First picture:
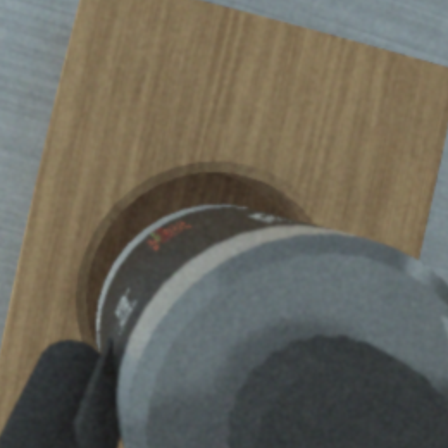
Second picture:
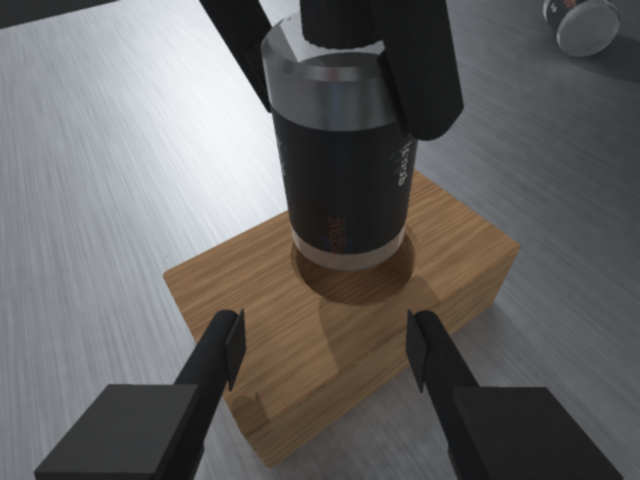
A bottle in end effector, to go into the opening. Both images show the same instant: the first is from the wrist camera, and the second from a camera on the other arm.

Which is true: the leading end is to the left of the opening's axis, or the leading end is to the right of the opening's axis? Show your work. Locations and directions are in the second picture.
Leading end at [347, 229], opening at [355, 250]
Gap along the axis ≈ 13.1 mm
Pushed straight in, it lands at [347, 251]
Its miss has a component of 7.3 px left
Scale that way ≈ 2.5 px/mm
Offset = 7.3 / 2.5 = 2.9 mm
Final answer: Left
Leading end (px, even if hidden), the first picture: [216, 324]
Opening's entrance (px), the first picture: [215, 301]
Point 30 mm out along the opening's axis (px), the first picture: [246, 327]
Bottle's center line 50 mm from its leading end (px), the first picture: [280, 387]
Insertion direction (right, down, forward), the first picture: [-0.22, -0.01, 0.98]
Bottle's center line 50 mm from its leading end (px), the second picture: [346, 108]
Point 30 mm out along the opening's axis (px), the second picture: [355, 195]
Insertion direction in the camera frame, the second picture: [0.06, 0.66, 0.75]
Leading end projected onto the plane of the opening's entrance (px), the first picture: [205, 312]
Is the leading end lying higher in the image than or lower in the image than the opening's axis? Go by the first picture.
Lower
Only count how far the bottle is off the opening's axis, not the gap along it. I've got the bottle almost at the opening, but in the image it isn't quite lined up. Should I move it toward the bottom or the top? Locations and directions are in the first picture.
top
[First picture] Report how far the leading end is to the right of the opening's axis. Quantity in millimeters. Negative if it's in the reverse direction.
-2.0
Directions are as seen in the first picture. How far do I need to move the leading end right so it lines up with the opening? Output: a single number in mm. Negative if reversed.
2.0
